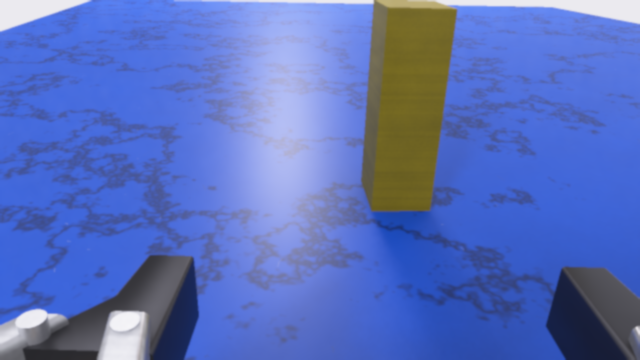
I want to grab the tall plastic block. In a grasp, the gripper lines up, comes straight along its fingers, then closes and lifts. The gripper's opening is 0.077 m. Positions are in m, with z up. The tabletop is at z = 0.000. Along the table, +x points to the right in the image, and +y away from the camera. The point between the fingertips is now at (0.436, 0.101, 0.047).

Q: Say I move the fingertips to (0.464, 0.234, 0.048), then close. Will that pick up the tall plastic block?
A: Yes.

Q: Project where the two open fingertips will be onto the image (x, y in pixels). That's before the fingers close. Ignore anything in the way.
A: (324, 107) and (492, 112)

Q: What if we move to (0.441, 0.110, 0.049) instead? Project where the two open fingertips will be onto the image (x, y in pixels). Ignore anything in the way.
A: (230, 257) and (563, 266)

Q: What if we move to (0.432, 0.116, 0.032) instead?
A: (199, 300) and (501, 308)

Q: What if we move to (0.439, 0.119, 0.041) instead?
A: (230, 263) and (532, 272)

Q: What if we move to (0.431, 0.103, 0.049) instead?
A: (179, 273) and (531, 283)
